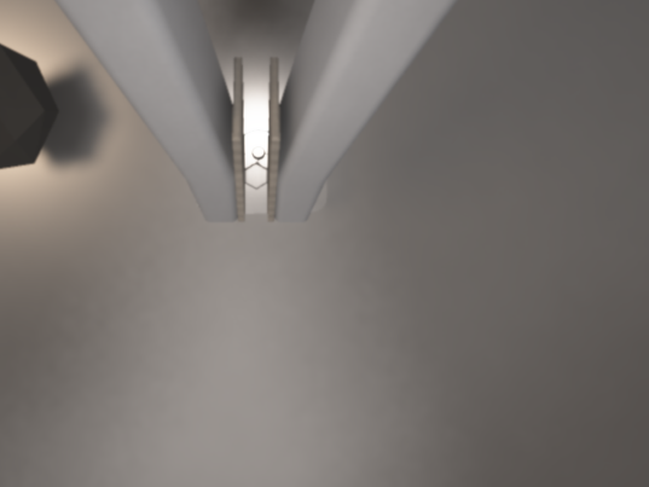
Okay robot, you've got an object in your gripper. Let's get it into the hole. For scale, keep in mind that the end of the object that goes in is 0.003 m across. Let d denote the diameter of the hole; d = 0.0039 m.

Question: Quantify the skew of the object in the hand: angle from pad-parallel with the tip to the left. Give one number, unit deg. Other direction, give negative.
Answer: 0
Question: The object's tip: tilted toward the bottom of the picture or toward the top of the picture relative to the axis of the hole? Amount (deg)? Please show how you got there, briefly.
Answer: Tip at [256, 167]
20 mm back along its center line: [256, 174]
If it were straight, that would be at [256, 174]
The difference has a component of 0.0 px toward the top of the picture
At about 4.83 px/mm, that's 0.0 / 4.83 = 0.0 mm
Its tail end leans asin(0.0 / 20) = 0° that way
=> 0°
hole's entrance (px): [258, 153]
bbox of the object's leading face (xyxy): [250, 161, 262, 173]
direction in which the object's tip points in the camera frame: [0.00, -0.23, 0.97]
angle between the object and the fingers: 37°
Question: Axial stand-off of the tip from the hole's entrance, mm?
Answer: Hard to tell when looking along the axis: roughly 34 to 52 mm. A side view would settle it.
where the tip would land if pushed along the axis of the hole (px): [256, 157]
